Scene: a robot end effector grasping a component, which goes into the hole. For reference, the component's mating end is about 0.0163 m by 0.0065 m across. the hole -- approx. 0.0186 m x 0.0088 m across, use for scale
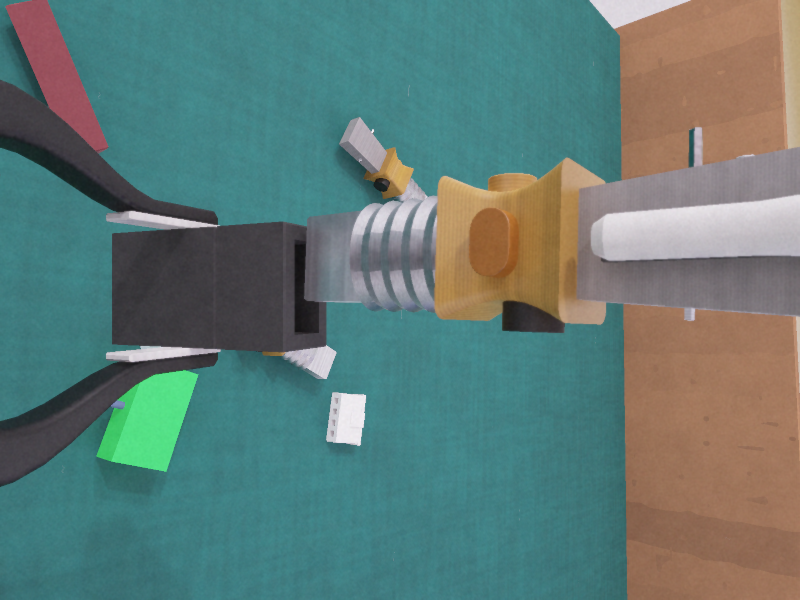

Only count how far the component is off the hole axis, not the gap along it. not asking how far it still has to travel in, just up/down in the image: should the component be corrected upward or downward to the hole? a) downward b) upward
a

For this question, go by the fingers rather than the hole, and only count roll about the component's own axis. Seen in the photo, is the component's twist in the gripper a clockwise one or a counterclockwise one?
It's a clockwise twist.

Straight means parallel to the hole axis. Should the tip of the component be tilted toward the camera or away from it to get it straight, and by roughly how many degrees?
Toward the camera, 13°

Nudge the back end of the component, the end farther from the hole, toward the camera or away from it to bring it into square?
Away from it

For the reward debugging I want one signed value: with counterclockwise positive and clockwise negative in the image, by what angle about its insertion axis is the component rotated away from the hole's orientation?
-3°

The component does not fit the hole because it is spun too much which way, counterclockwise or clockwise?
clockwise
